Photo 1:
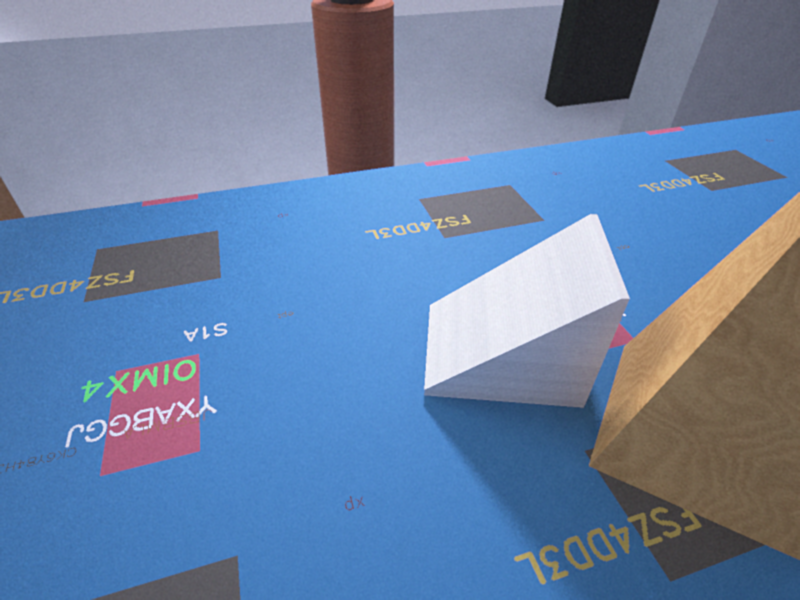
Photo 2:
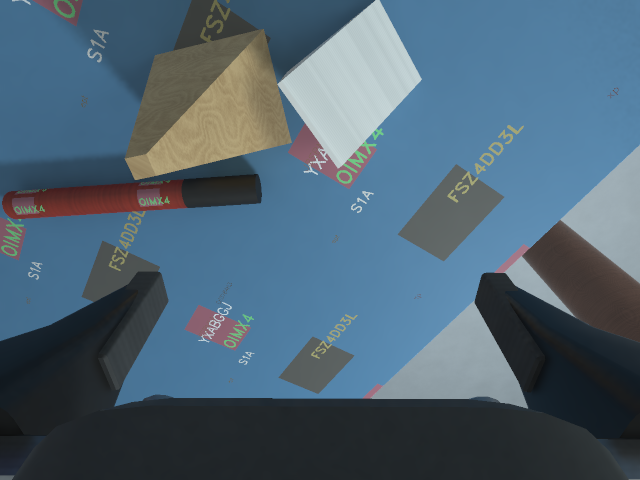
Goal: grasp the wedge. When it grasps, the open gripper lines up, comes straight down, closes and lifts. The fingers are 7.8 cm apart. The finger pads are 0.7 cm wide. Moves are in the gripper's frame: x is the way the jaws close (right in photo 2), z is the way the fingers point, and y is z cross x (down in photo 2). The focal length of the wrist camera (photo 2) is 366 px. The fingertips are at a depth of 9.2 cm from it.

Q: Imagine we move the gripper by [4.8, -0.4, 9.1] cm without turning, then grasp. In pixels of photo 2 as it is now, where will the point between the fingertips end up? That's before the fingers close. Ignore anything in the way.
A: [425, 159]

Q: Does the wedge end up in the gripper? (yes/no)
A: no

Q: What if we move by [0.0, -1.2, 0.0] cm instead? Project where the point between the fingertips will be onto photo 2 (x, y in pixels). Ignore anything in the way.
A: [321, 247]

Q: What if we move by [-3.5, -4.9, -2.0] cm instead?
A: [63, 85]
